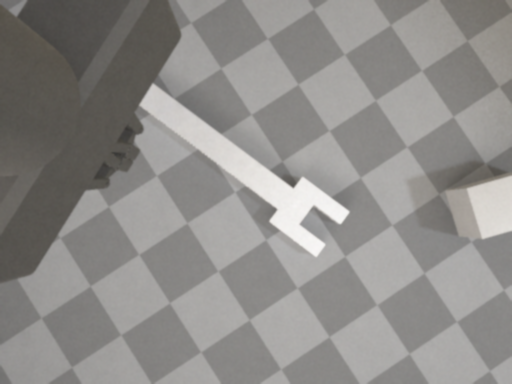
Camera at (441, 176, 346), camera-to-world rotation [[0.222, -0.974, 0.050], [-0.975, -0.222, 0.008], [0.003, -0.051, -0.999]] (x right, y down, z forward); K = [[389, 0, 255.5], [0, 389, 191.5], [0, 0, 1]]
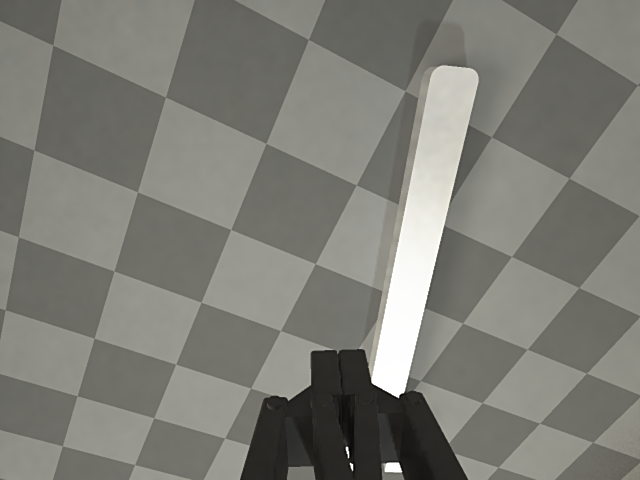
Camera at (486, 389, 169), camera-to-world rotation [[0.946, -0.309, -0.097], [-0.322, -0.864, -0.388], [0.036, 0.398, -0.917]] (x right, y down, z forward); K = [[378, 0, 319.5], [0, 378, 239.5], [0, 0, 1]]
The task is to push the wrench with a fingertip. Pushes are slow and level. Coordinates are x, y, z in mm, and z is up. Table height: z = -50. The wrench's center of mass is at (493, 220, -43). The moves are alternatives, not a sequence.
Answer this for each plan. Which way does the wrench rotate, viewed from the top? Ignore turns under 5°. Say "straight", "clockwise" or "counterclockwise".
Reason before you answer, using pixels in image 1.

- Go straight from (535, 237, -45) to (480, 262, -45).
Center of mass: (223, 152)
Path: (215, 108) to (179, 155)
Looking along the push, its line passes 34 mm right of the center of mass.
Pushing on the right turns it counterclockwise.
Answer: counterclockwise

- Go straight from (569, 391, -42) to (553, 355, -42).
Center of mass: (223, 152)
Path: (76, 42) to (107, 65)
The line of the push goes through the center of mass.
That leaves almost no lever to turn it.
Answer: straight
